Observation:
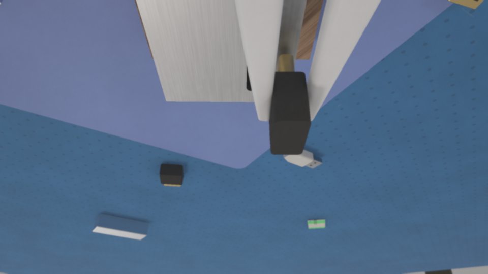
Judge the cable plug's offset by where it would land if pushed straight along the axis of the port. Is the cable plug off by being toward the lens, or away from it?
Toward the lens, 4 mm.

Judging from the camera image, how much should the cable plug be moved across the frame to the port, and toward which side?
11 mm toward the left
